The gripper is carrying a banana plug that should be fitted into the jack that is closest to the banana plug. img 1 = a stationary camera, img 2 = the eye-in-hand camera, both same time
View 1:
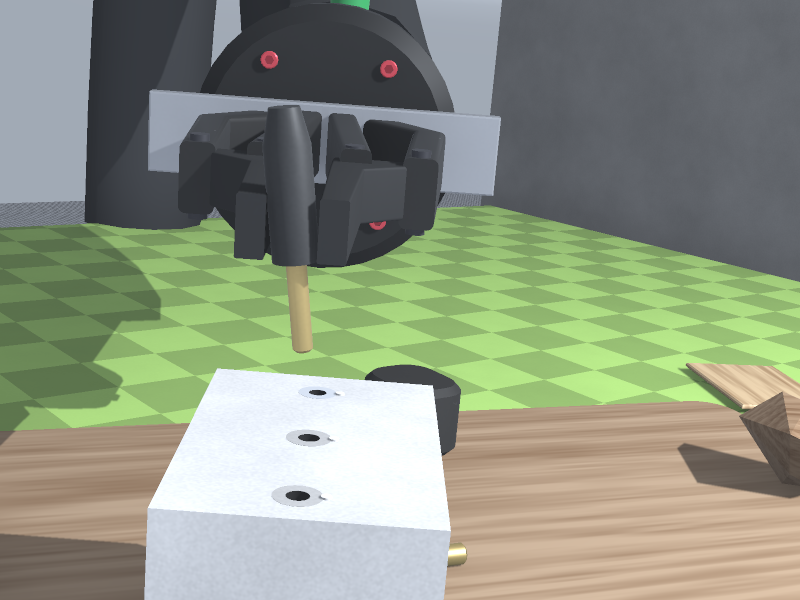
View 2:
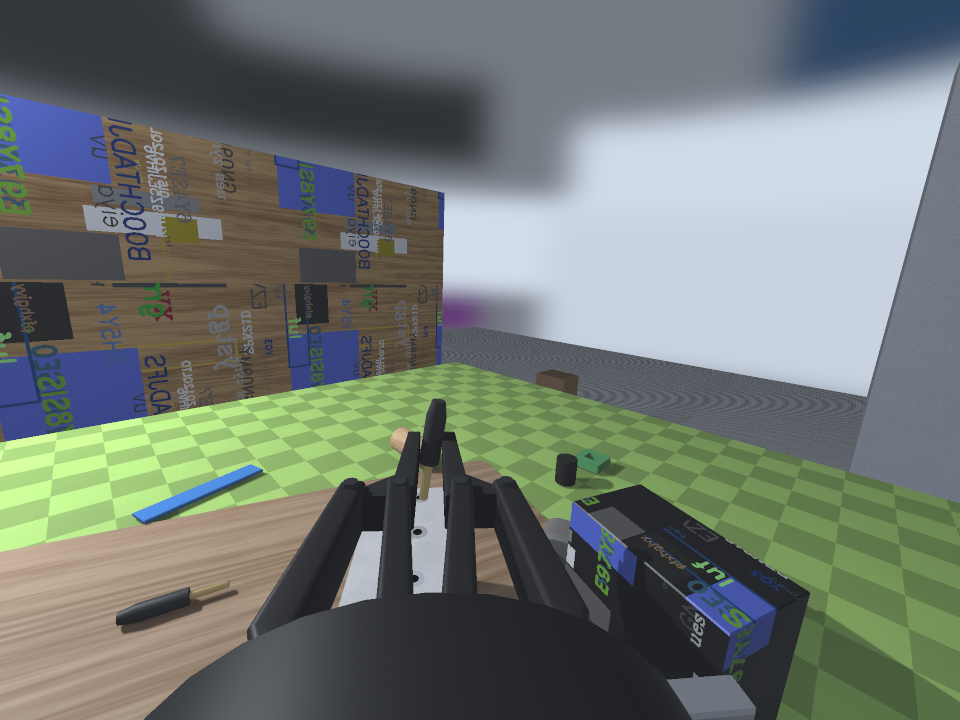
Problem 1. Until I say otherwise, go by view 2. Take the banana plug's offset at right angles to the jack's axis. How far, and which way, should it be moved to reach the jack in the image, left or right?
2.3 mm left
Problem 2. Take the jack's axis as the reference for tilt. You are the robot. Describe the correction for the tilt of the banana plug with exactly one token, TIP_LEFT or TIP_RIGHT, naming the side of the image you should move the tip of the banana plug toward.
TIP_RIGHT
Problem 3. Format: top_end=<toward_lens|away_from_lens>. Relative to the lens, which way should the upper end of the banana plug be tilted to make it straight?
top_end=toward_lens
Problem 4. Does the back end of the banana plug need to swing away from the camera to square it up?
No
